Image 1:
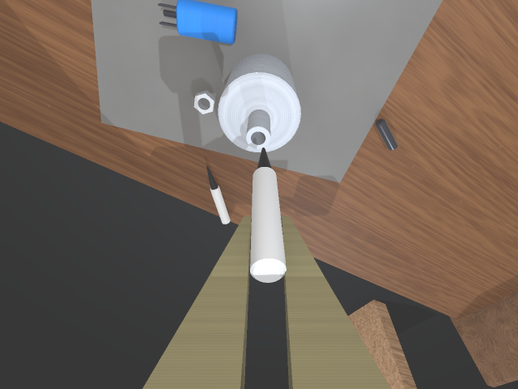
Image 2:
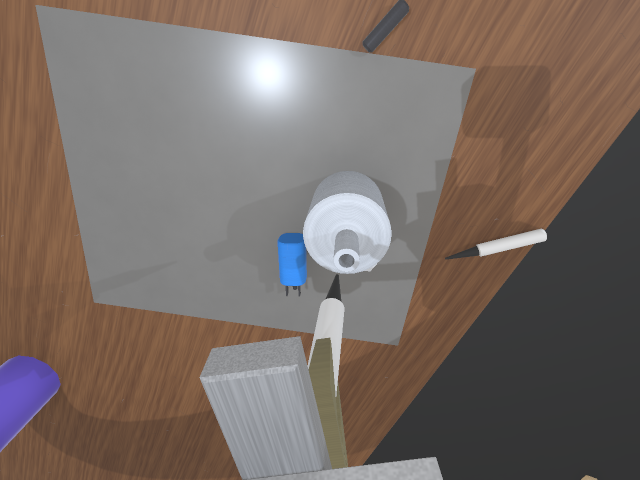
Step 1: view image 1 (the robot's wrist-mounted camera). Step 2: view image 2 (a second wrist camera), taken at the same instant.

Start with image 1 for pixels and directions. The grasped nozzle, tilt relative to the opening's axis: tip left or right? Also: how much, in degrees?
1° left
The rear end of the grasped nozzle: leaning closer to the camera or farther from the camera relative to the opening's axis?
Closer
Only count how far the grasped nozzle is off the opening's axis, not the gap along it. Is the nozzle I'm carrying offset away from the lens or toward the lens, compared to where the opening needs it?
It's offset toward the lens.
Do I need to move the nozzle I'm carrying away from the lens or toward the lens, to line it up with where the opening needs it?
I need to move it away from the lens.
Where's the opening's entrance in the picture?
(258, 138)
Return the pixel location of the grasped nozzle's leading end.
(263, 148)
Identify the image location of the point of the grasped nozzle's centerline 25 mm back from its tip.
(264, 169)
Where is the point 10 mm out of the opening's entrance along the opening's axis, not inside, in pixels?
(257, 145)
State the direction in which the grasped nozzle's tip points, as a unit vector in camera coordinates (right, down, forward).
[-0.03, -0.57, 0.82]
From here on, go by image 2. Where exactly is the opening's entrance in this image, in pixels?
(346, 260)
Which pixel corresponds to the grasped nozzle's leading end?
(337, 275)
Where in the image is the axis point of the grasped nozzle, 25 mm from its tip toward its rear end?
(333, 299)
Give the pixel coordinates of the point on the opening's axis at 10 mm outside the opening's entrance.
(346, 268)
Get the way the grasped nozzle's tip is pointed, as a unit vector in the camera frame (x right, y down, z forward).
[0.10, -0.39, 0.92]
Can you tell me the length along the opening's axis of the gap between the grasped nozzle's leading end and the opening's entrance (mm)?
23.9
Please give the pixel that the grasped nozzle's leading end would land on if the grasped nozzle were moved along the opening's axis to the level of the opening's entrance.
(338, 256)
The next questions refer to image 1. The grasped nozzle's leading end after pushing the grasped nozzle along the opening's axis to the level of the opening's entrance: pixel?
(263, 132)
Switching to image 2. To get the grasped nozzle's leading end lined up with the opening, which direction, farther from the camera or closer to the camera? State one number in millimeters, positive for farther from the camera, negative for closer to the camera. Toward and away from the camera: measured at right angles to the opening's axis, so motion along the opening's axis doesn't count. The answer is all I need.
3.0
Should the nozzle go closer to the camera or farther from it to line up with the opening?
Farther
